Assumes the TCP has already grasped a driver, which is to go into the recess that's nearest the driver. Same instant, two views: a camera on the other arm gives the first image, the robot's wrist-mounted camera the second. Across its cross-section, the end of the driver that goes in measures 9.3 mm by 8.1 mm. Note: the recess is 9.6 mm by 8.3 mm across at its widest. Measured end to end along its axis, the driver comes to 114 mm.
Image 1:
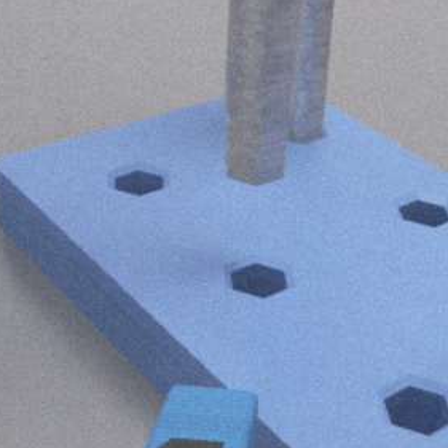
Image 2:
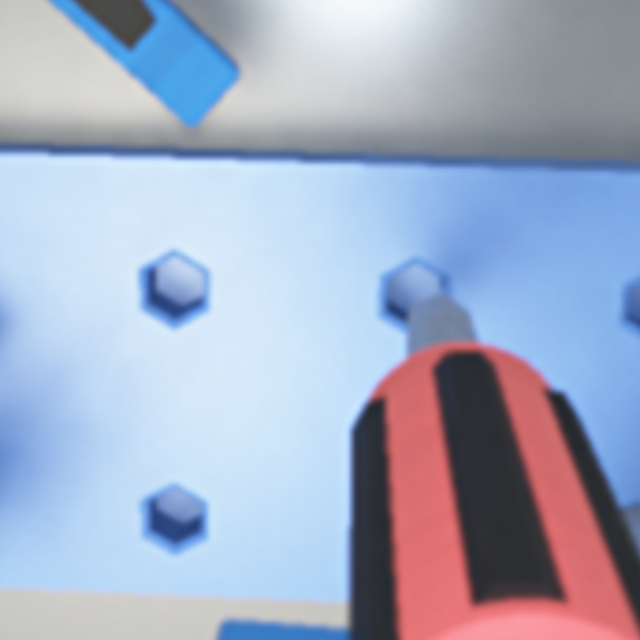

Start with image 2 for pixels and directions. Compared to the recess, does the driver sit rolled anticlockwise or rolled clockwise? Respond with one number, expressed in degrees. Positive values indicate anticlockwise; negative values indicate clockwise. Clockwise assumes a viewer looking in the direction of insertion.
-2

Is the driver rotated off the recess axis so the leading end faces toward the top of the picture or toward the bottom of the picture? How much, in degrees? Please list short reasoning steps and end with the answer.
Leading end at [437, 324]
50 mm back along its center line: [462, 450]
If it were straight, that would be at [461, 436]
The difference has a component of 14.6 px toward the bottom of the picture
At about 9.33 px/mm, that's 14.6 / 9.33 = 1.6 mm
Its tail end leans asin(1.6 / 50) = 2° that way, so its leading end points toward the top of the picture
Answer: up, 2°

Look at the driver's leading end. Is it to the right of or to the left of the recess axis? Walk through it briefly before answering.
Leading end at [437, 324], recess at [414, 297]
Gap along the axis ≈ 16.4 mm
Pushed straight in, it lands at [432, 299]
Its miss has a component of 17.6 px to the right
Scale that way ≈ 6.95 px/mm
Offset = 17.6 / 6.95 = 2.5 mm
Answer: right
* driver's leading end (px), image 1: [253, 172]
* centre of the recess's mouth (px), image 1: [259, 274]
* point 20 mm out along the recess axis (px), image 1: [264, 157]
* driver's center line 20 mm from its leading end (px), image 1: [262, 36]
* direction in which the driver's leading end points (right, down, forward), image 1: [-0.09, 0.81, 0.58]
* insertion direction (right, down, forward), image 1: [-0.06, 0.80, 0.60]
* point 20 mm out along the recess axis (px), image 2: [419, 329]
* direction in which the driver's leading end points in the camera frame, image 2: [0.05, -0.35, 0.93]
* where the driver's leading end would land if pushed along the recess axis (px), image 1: [249, 266]
